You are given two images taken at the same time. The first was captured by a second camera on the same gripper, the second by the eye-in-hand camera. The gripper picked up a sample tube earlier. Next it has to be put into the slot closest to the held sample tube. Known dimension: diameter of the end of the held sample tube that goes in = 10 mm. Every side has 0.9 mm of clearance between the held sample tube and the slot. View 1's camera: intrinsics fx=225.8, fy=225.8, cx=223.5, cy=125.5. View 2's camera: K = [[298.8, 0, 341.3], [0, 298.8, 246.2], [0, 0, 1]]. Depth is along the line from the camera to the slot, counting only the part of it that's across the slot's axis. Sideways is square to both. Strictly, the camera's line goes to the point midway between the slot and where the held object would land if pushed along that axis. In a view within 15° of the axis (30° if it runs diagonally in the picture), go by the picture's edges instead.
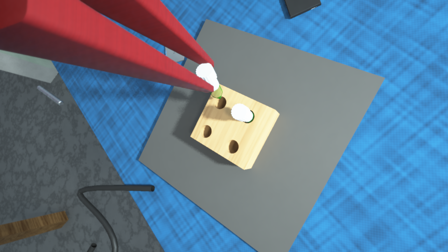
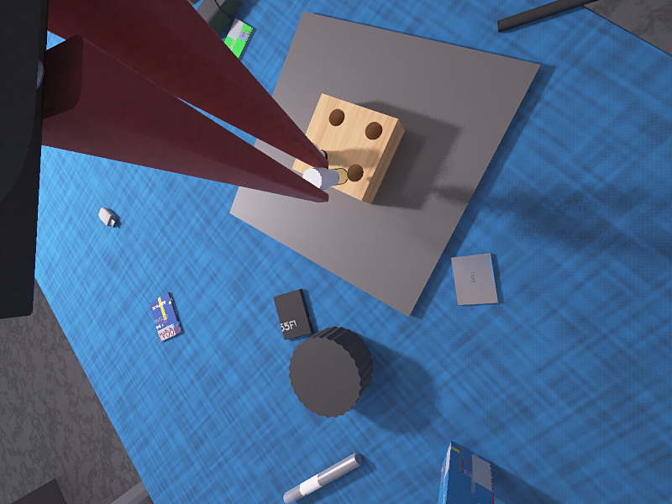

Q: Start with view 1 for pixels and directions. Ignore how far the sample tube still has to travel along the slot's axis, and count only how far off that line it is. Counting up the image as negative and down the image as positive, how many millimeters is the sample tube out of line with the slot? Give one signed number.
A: -3.6 mm

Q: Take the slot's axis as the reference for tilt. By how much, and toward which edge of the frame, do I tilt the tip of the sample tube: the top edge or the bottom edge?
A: 16° toward the top edge

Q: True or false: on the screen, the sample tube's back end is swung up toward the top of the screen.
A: True
